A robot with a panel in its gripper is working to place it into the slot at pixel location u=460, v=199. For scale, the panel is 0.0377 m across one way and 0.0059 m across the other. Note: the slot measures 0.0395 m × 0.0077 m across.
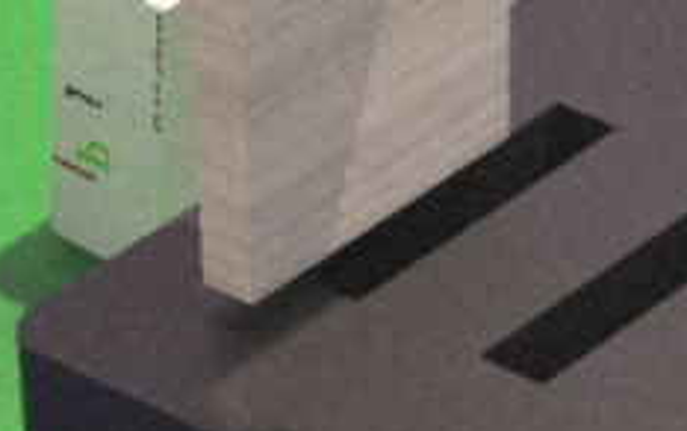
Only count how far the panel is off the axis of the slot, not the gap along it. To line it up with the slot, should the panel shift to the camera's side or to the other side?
the other side

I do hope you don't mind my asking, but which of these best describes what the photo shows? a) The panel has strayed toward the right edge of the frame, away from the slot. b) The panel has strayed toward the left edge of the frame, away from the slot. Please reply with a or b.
b

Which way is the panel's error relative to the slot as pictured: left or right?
Left
